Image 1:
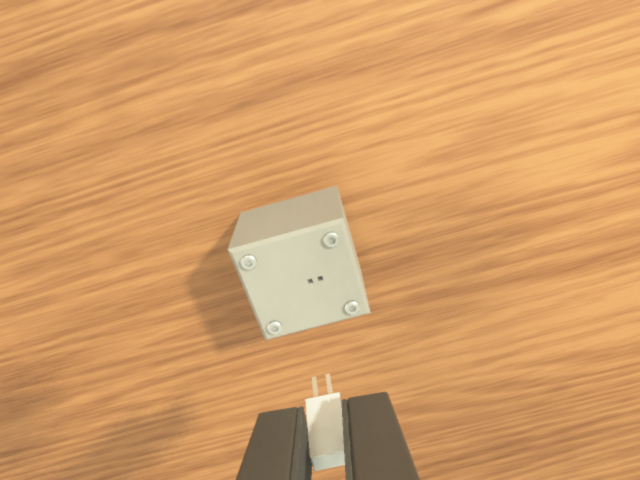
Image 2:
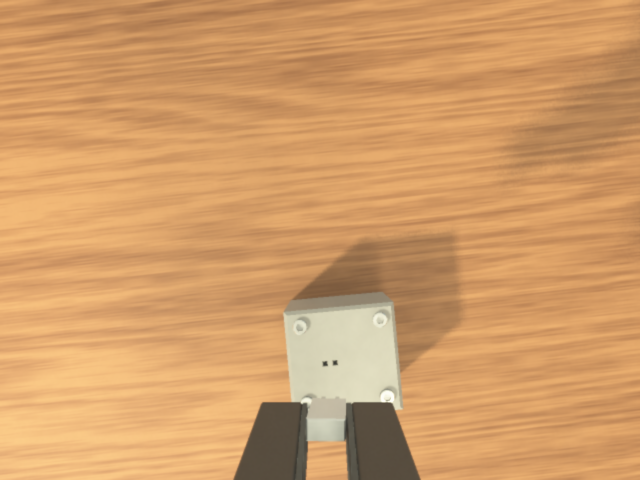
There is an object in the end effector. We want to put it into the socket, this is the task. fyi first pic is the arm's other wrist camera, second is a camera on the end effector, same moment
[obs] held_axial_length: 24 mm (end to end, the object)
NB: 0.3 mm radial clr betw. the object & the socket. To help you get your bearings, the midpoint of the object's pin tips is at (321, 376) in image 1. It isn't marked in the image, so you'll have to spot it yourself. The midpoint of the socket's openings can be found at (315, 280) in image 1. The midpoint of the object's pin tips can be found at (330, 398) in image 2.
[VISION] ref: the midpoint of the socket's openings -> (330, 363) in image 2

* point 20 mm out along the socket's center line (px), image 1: (316, 313)
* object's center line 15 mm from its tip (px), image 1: (326, 425)
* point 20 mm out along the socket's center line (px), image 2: (330, 380)
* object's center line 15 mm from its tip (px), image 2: (327, 416)
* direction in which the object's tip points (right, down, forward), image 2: [0.05, 0.08, 1.00]
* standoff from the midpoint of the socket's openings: 0.044 m
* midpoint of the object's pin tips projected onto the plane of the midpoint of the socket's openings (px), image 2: (329, 355)
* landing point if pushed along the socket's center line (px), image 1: (317, 286)
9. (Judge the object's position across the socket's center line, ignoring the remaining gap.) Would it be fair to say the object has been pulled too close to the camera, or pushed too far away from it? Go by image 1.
pushed
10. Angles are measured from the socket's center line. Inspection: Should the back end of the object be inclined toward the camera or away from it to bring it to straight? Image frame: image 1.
The back end should be inclined 3° toward the camera.
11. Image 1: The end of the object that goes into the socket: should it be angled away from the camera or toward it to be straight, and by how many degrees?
Away from the camera, 3°
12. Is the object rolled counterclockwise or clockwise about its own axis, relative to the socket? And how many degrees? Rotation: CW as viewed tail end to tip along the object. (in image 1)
5 degrees clockwise
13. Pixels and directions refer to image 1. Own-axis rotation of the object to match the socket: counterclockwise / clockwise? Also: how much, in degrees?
5 degrees counterclockwise
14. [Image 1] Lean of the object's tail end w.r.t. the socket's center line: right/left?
right
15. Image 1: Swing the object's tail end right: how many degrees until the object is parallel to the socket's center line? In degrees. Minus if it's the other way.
-3
